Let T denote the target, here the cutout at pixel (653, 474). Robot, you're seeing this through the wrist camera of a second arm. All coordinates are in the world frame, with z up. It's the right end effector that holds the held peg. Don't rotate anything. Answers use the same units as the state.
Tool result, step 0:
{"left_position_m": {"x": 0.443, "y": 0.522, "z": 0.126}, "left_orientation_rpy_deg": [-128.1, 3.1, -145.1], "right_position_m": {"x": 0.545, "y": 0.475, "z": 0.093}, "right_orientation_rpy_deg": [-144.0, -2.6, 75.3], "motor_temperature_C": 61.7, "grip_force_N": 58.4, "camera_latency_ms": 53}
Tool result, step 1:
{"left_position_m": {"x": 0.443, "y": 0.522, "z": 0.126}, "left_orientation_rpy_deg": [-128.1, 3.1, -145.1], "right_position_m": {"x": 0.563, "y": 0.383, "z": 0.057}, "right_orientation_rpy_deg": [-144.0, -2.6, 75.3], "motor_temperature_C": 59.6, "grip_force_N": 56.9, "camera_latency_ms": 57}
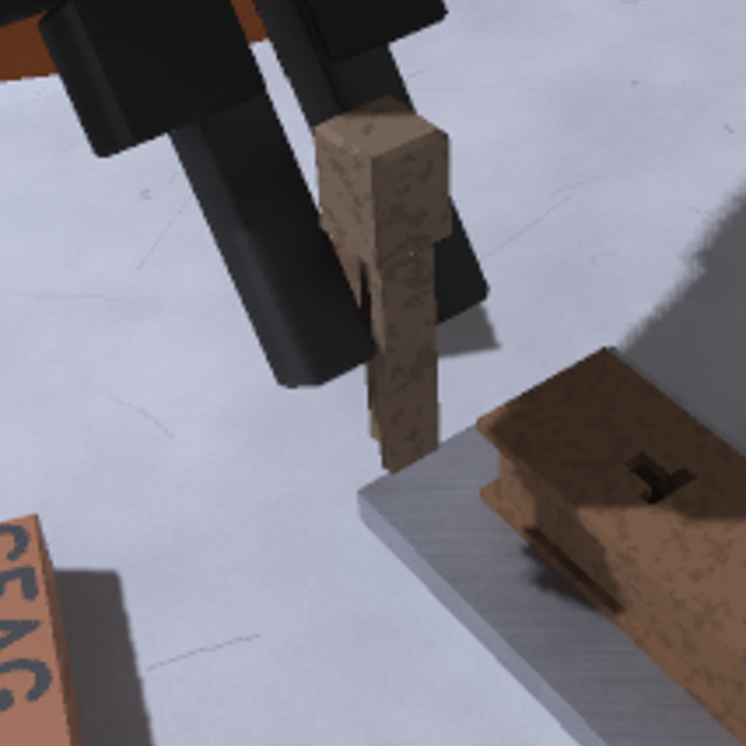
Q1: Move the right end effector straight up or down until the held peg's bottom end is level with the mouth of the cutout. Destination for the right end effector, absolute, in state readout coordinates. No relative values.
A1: {"x": 0.563, "y": 0.383, "z": 0.050}
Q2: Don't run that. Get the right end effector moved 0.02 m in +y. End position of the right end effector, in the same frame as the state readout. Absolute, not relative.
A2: {"x": 0.563, "y": 0.403, "z": 0.057}
